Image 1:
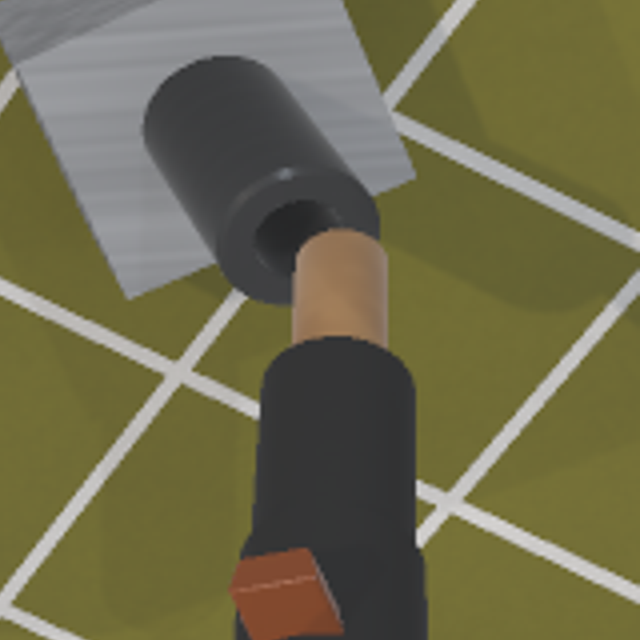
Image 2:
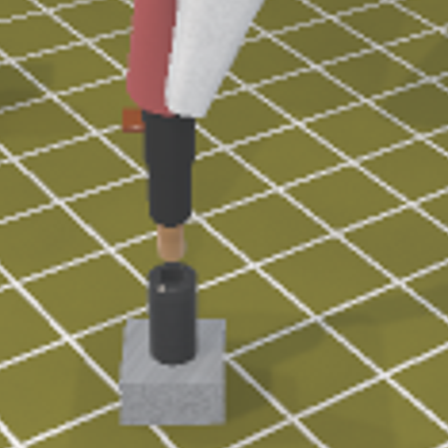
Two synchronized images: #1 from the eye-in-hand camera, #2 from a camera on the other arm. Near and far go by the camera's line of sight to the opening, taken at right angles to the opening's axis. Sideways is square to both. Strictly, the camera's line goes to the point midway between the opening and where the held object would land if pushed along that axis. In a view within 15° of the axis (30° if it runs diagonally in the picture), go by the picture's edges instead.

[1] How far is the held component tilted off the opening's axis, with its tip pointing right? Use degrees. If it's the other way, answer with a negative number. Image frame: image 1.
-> 19

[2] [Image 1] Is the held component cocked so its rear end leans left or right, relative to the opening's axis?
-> Left

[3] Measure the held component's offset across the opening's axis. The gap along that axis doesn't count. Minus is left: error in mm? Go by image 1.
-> 1.1 mm

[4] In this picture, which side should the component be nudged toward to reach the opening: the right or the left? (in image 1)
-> It should be nudged toward the left.
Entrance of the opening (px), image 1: (299, 239)
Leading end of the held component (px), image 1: (341, 262)
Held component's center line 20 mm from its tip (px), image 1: (334, 485)
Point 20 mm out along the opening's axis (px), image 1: (417, 408)
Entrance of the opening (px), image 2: (172, 275)
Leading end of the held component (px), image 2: (171, 251)
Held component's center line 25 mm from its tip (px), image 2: (169, 162)
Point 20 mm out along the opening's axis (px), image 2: (170, 181)
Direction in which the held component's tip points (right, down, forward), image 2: [-0.13, 0.59, 0.80]
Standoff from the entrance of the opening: 4.4 mm
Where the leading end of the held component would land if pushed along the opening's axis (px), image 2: (171, 271)
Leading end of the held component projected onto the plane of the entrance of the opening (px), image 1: (317, 229)
